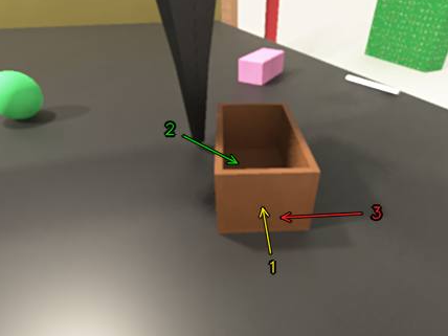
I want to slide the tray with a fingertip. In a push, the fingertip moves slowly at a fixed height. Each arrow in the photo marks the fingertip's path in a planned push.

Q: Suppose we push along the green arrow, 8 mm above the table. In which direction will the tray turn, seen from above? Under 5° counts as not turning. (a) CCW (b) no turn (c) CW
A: c
